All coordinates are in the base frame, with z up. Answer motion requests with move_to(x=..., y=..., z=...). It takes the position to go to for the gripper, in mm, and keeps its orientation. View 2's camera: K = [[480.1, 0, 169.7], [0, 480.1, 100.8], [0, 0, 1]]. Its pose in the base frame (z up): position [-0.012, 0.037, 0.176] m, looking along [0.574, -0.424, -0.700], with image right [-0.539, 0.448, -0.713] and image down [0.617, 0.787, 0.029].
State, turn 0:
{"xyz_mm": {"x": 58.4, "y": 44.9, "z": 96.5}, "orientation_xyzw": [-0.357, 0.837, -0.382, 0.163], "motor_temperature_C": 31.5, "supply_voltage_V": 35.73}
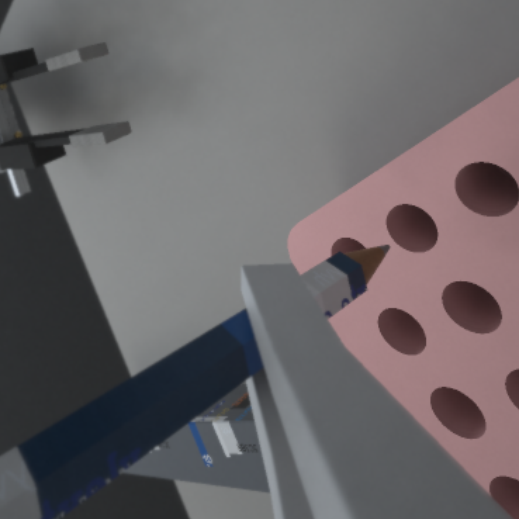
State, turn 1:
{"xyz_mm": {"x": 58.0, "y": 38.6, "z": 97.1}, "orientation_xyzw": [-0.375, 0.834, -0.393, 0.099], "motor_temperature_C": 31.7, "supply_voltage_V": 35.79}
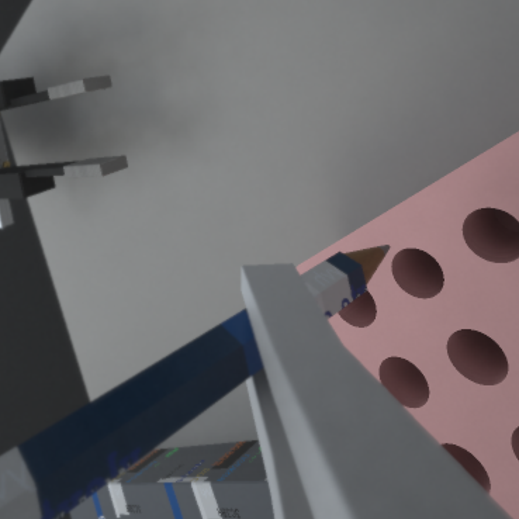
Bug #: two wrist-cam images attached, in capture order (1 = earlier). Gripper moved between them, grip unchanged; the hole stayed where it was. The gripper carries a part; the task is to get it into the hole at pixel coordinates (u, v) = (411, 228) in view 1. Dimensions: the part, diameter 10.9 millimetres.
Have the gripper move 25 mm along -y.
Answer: move_to(x=58.0, y=13.6, z=97.1)
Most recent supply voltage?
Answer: 35.79 V
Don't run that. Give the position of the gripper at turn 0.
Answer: {"x": 58.4, "y": 44.9, "z": 96.5}
